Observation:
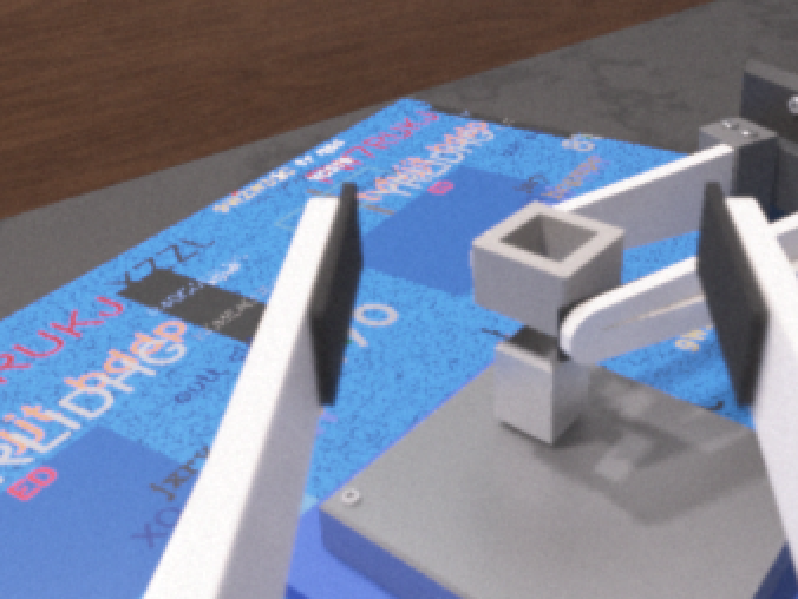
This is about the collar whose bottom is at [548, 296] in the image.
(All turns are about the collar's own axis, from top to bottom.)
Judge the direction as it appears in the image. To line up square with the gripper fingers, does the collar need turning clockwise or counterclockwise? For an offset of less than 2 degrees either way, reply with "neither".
Clockwise
